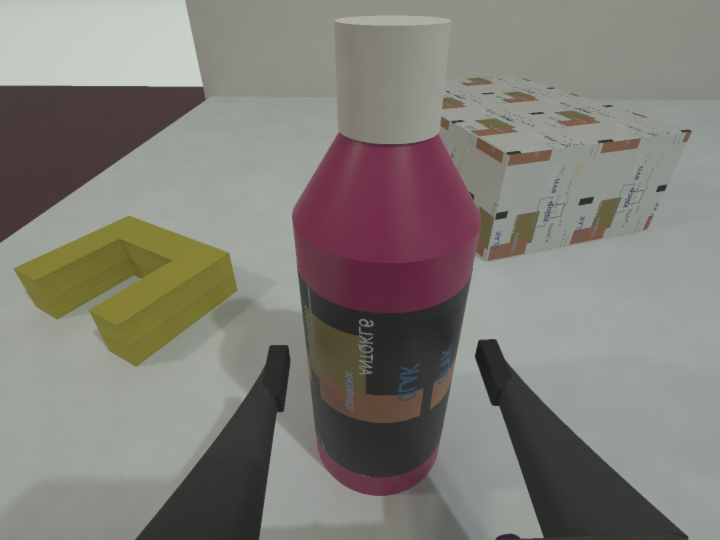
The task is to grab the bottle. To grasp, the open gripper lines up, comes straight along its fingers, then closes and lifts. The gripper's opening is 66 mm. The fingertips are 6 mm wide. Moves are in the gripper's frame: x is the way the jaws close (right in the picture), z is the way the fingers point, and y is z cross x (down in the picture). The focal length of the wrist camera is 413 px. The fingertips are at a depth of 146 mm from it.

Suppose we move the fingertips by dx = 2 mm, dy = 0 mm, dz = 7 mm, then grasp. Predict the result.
It's held firmly, and lifts cleanly.
